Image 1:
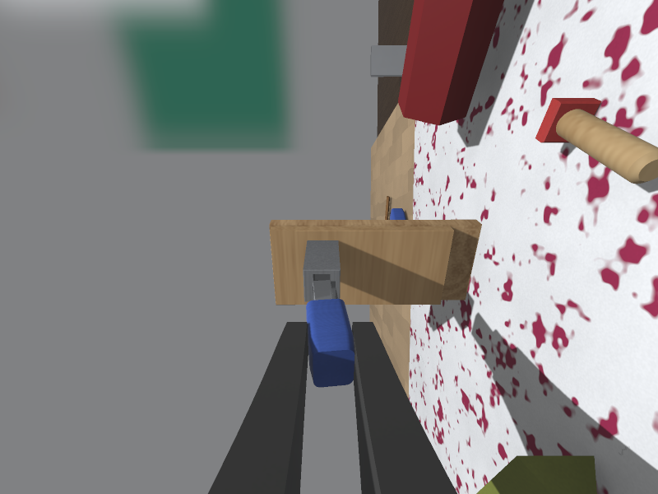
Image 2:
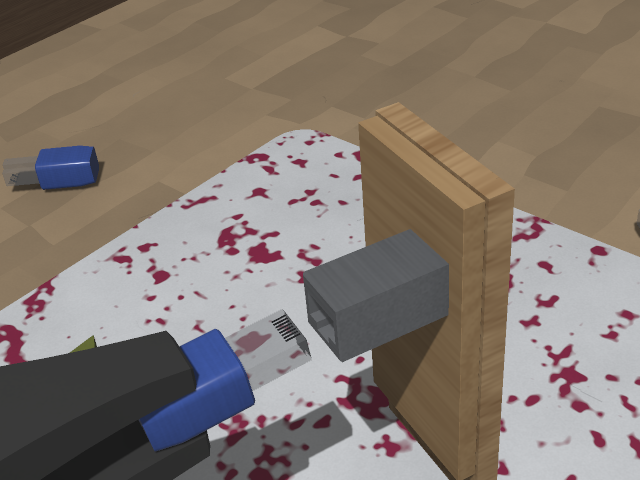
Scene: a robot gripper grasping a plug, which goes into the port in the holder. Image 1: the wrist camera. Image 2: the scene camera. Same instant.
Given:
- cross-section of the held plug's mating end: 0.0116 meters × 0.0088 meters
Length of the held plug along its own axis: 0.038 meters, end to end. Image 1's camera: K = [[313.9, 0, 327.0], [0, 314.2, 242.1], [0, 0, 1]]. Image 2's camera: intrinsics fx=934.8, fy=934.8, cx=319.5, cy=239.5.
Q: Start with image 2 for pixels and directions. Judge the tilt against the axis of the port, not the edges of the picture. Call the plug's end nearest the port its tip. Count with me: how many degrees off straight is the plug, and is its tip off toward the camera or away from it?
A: 4.7 degrees, toward the camera.
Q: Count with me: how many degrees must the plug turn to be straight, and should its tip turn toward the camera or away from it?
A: 4.7 degrees, away from the camera.
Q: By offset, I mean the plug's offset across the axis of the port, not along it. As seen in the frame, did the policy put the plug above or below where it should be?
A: Below
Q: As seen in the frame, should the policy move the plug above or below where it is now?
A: Above
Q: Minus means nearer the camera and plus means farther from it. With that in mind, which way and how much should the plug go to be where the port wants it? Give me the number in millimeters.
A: +1.3 mm
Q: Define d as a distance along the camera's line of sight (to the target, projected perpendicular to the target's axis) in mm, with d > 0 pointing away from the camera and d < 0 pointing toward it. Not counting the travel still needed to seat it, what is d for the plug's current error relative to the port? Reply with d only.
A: -1.3
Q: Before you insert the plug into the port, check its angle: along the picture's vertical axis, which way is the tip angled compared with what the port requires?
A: Up
